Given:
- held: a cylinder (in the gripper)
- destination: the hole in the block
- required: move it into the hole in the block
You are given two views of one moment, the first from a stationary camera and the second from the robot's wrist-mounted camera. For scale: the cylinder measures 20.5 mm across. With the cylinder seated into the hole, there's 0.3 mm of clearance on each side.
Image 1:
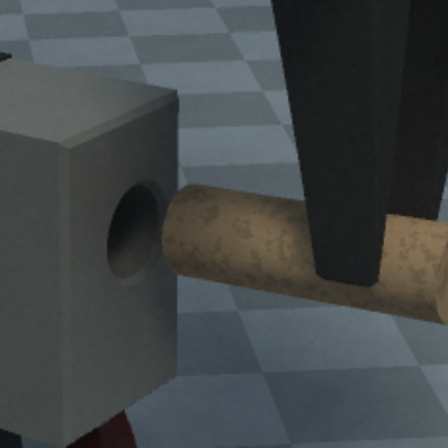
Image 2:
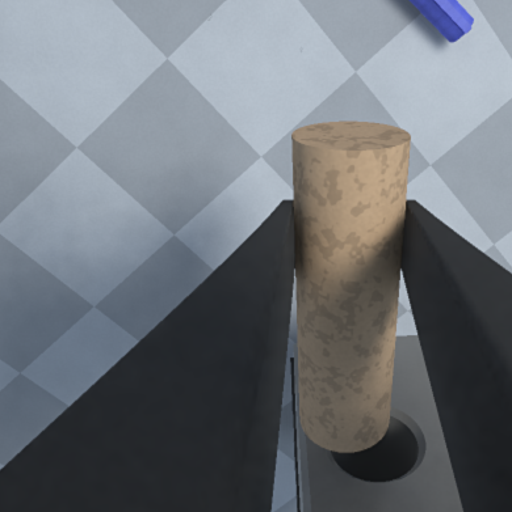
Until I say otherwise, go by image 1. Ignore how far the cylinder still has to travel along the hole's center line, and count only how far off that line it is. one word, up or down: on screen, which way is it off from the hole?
up

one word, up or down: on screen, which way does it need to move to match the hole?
down

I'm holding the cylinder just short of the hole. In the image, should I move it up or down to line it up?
down

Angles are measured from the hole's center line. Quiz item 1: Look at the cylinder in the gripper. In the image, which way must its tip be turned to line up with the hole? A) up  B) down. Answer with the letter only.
A

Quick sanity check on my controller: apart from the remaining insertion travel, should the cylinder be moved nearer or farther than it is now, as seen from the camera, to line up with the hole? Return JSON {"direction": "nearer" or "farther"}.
{"direction": "nearer"}

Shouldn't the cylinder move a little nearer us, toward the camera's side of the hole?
Yes
